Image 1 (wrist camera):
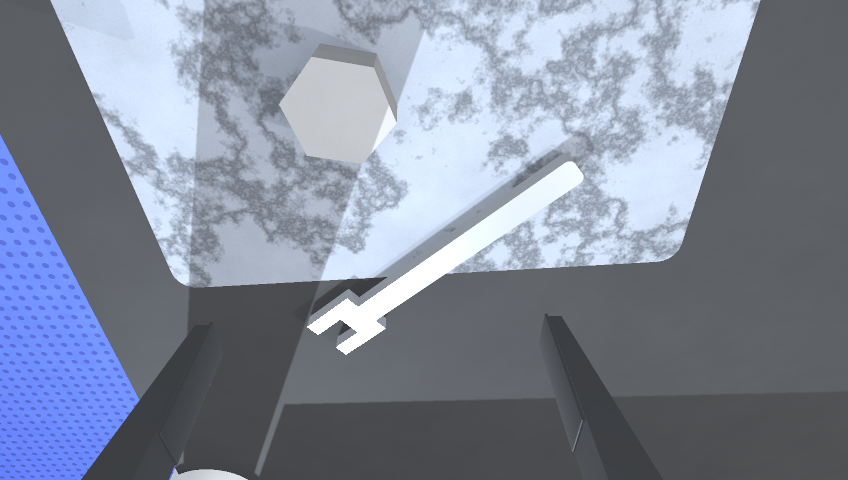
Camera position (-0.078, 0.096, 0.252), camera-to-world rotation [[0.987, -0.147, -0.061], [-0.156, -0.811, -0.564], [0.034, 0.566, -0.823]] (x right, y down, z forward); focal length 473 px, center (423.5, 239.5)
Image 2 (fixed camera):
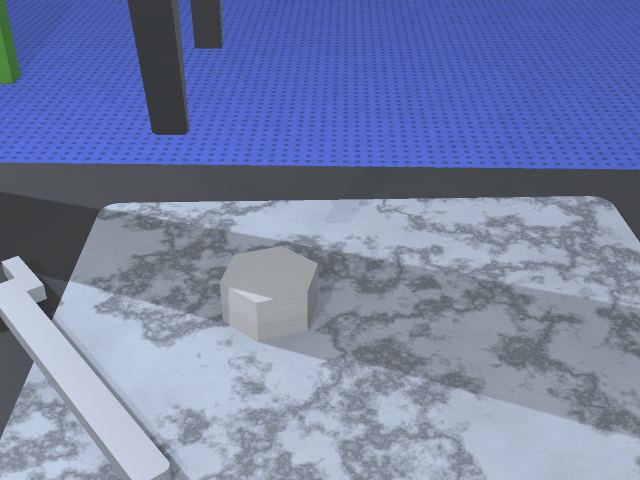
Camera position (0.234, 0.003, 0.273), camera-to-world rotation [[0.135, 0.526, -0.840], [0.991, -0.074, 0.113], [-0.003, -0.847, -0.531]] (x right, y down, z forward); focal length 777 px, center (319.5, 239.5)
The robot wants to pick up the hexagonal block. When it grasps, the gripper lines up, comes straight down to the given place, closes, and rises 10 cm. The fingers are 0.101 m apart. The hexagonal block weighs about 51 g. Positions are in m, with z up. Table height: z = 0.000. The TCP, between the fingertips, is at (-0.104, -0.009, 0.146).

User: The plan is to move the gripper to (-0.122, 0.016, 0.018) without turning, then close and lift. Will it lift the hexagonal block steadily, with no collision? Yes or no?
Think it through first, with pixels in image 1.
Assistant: Open fingertips: (247, 121) and (447, 119)
Their height above the table: 0.018 m
Way in: clear.
The fingers overlap it by 0.009 m from their tips.
Width at the pads: 0.053 m
Once gripped, the pads press on it about 10° from head-on.
Weight: about 51 g
Center of mass: (341, 104), 0.007 m horizontally from the middle of where it's gripped
The pads can hold that.
Answer: Yes

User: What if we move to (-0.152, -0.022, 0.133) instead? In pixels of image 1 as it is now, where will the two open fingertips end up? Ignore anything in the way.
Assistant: (116, 352) and (401, 345)

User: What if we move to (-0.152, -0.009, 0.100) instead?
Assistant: (141, 268) and (396, 262)

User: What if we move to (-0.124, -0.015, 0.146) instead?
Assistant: (166, 358) and (481, 349)

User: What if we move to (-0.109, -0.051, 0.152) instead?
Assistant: (248, 434) and (534, 425)
